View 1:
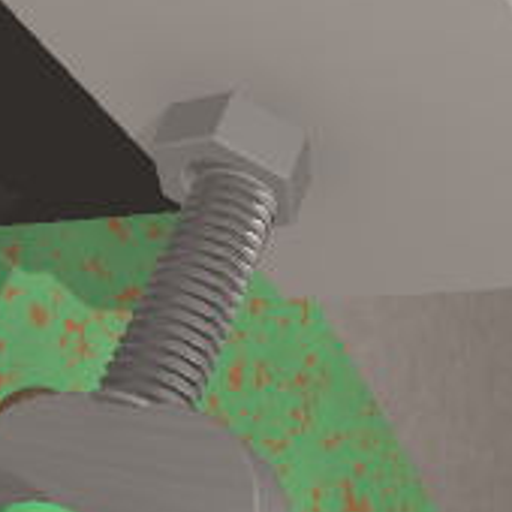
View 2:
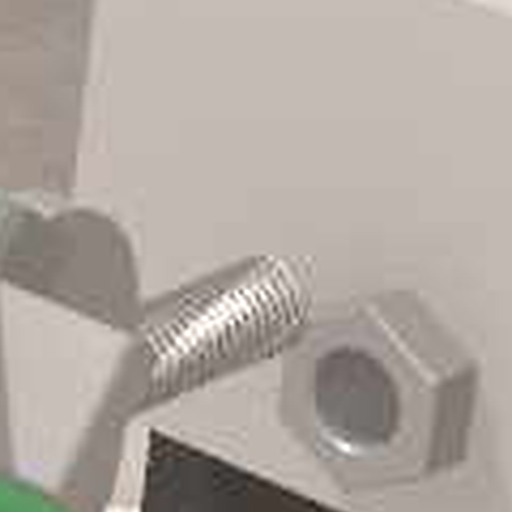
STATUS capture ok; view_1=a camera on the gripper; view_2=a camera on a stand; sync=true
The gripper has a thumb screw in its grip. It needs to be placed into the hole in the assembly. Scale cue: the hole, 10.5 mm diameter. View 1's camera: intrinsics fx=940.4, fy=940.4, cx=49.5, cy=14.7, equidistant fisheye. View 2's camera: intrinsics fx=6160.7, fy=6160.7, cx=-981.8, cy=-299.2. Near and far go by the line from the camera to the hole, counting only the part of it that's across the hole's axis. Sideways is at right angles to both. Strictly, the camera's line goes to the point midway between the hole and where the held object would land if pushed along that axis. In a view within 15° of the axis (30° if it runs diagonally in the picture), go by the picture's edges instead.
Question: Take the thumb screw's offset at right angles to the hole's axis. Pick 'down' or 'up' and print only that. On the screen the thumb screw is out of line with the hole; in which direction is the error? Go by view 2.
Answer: up
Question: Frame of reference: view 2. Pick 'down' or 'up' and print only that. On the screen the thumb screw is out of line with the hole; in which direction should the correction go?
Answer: down
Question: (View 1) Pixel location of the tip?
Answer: [237, 193]
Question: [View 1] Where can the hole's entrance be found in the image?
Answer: [221, 188]
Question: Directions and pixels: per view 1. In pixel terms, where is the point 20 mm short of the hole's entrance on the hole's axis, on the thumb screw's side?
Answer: [159, 327]
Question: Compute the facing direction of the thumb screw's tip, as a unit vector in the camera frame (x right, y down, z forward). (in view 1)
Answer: [0.44, -0.69, 0.57]
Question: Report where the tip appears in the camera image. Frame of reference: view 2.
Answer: [271, 302]
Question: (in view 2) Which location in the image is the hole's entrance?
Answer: [354, 400]
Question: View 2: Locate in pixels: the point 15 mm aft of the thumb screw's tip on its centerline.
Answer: [179, 341]
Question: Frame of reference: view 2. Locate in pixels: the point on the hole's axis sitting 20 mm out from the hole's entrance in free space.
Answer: [233, 453]
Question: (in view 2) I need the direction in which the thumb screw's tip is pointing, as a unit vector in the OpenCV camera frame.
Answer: [0.73, -0.19, 0.65]
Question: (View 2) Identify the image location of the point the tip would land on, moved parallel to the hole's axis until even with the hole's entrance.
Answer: [311, 286]
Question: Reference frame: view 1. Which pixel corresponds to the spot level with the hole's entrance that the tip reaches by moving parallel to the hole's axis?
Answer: [257, 145]
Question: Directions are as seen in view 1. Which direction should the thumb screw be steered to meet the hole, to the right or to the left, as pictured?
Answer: It should be steered to the left.
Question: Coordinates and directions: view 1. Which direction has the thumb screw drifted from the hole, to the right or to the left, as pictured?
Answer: It has drifted to the right.
